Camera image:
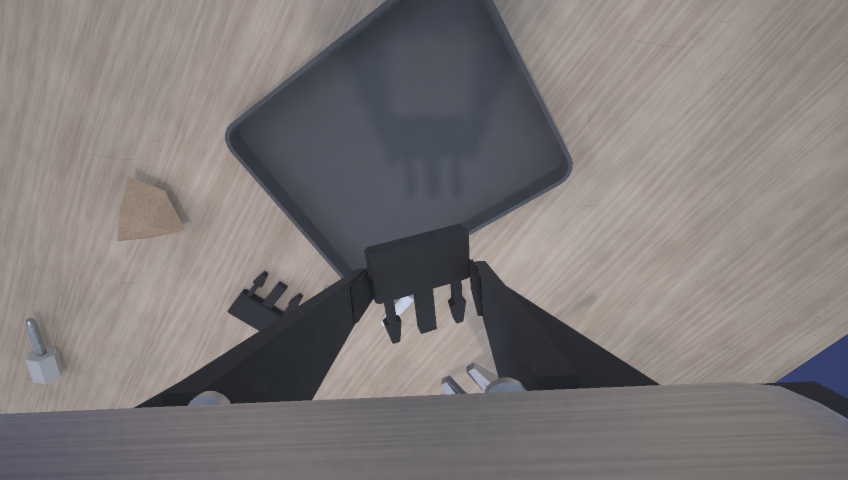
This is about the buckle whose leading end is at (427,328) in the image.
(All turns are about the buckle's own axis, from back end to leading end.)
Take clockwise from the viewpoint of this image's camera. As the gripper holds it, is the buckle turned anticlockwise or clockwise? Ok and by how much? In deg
20 degrees anticlockwise
